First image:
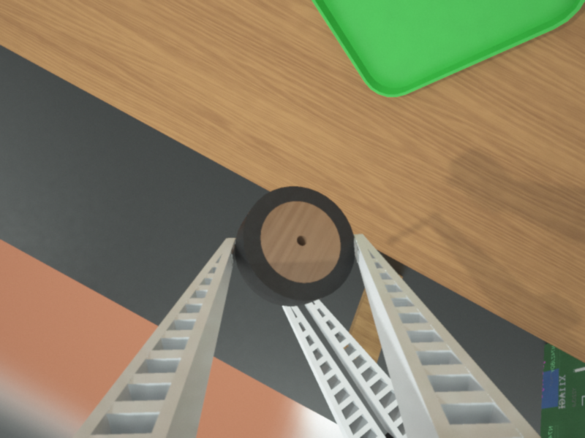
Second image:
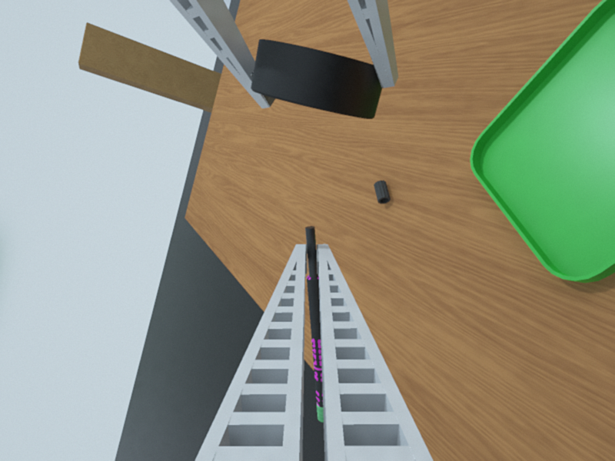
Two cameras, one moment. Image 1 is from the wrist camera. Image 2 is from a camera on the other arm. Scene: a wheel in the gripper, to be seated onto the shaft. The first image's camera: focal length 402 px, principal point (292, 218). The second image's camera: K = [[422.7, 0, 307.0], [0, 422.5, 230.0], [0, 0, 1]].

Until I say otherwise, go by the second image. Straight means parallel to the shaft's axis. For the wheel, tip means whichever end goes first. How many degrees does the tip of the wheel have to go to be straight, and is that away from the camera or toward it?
4°, toward the camera

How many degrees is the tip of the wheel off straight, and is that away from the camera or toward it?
4°, away from the camera

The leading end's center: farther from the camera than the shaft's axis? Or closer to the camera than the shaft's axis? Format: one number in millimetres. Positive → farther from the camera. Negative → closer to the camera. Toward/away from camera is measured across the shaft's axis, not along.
4.4
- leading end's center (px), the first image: (288, 251)
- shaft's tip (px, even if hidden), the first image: (282, 275)
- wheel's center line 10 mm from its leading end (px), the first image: (294, 246)
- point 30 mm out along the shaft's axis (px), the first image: (283, 270)
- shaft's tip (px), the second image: (310, 227)
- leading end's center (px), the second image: (312, 104)
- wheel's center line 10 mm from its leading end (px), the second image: (318, 79)
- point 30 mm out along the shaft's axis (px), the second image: (304, 159)
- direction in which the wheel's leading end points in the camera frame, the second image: [-0.22, 0.92, 0.33]
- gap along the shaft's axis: 52.0 mm
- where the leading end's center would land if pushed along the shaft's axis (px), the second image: (321, 223)
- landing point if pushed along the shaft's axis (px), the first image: (285, 264)

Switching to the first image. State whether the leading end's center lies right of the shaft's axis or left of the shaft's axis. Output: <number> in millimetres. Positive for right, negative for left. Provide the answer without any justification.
1.6

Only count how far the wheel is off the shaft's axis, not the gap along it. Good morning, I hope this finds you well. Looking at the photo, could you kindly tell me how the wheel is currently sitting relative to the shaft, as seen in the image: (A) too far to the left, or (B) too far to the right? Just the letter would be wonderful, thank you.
B
